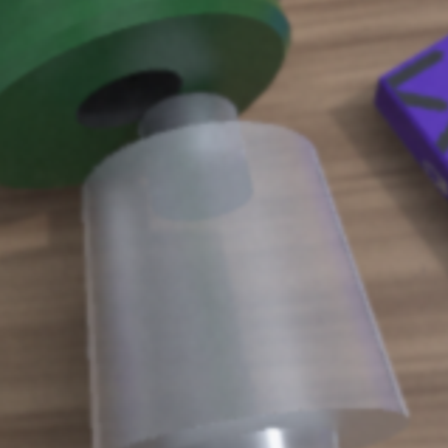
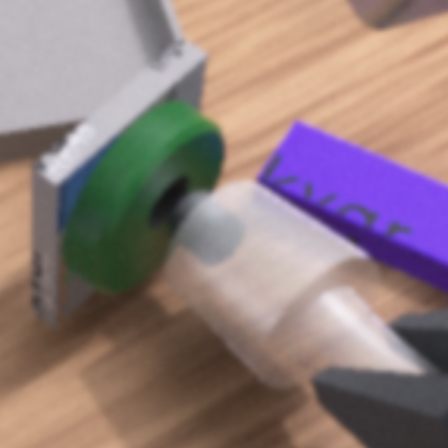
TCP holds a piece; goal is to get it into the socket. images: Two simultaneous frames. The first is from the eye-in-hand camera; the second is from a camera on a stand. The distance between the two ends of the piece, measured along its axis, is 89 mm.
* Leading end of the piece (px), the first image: (186, 117)
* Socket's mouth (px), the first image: (129, 99)
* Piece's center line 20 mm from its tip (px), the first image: (211, 245)
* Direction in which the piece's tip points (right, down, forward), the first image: [-0.12, -0.88, 0.46]
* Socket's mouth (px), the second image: (168, 201)
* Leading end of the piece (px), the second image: (188, 213)
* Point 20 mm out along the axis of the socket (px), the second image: (233, 245)
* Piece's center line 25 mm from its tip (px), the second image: (256, 270)
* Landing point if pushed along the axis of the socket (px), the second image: (183, 210)
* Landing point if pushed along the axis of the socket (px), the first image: (183, 108)
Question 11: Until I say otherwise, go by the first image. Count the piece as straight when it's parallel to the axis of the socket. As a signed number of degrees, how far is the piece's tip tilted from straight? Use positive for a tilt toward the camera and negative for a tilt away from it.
-7.0°
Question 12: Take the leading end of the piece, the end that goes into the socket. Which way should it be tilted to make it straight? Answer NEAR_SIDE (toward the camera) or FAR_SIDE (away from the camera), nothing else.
NEAR_SIDE
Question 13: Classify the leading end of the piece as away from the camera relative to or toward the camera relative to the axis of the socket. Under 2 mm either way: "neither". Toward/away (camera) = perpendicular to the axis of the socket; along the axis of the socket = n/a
Away
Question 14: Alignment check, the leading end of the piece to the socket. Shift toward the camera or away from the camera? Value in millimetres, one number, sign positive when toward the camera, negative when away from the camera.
10
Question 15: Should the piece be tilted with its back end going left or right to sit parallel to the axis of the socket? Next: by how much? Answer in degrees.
Right, 9.8°
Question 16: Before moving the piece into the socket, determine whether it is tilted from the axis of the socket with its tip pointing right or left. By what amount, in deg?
Right, 9.8°
